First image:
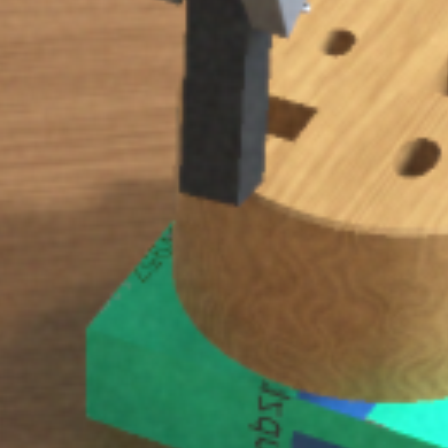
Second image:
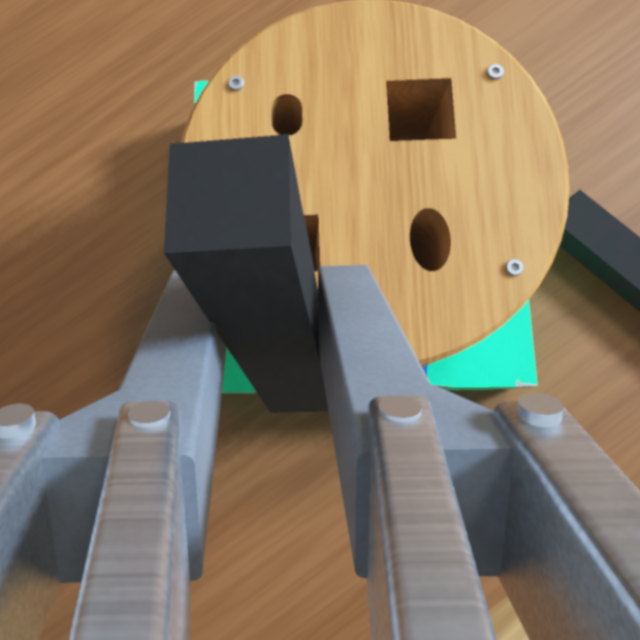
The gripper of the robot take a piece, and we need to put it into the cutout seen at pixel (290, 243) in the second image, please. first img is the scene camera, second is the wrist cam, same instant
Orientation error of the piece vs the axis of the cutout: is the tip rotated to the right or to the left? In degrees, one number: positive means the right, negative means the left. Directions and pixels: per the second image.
+5
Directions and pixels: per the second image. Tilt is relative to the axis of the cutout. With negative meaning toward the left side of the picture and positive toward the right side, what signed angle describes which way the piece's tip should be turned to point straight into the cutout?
-5°
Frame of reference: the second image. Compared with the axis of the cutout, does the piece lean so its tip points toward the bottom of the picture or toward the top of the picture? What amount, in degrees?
11° down
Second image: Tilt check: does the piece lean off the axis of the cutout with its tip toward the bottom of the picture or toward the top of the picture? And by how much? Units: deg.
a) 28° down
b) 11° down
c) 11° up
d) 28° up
b
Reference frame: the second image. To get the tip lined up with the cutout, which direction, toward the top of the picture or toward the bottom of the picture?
up
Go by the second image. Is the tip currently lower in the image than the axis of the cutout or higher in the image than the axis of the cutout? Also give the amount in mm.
35.6 mm lower
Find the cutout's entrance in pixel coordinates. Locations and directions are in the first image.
(277,116)
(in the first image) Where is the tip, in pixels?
(221,187)
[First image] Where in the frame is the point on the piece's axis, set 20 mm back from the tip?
(225,109)
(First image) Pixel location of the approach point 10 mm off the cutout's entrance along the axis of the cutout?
(279,83)
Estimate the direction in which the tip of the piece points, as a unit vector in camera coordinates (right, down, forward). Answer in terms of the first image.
[-0.01, 0.87, 0.49]
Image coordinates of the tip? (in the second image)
(300,381)
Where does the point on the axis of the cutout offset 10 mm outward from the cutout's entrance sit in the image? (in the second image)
(289,234)
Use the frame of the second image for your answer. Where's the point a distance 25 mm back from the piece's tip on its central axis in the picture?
(289,354)
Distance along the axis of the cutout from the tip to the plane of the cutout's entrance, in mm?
3.0 mm
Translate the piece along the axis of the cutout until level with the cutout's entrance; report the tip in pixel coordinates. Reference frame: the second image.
(300,381)
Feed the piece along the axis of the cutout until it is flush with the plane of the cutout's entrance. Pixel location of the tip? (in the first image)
(221,197)
